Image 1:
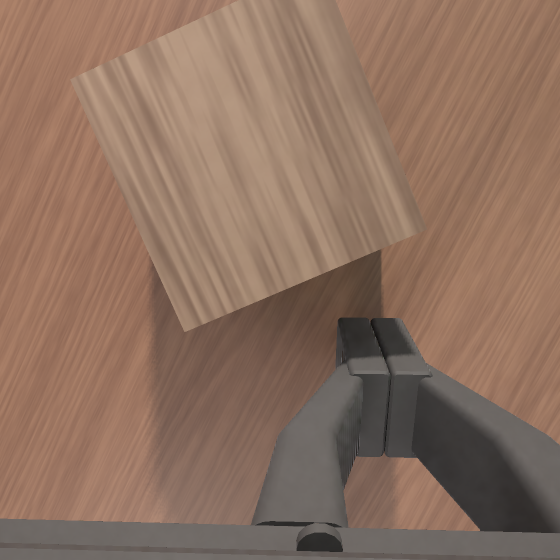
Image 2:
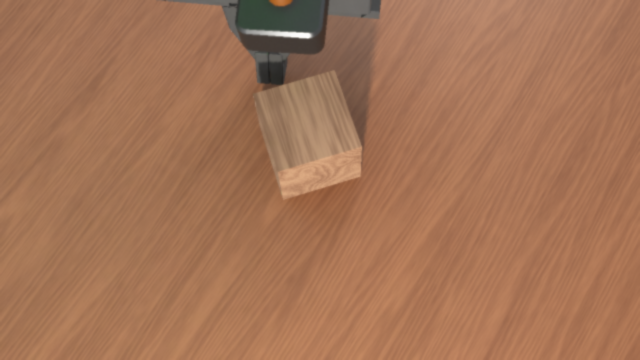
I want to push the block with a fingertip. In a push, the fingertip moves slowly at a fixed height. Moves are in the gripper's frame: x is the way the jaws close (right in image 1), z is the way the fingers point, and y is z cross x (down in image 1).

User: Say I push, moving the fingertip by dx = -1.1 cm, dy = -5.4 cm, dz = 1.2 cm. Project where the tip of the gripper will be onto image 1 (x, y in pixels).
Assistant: (330, 139)

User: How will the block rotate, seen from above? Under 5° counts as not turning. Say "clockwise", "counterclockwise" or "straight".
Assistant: counterclockwise

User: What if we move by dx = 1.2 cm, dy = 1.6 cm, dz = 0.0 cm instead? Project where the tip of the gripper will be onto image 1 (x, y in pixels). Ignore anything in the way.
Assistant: (406, 405)

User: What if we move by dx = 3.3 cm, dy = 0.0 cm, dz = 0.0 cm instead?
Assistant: (491, 355)

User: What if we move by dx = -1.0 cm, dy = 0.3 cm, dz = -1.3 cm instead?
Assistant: (331, 388)

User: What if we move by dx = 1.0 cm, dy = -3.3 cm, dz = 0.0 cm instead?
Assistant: (418, 230)
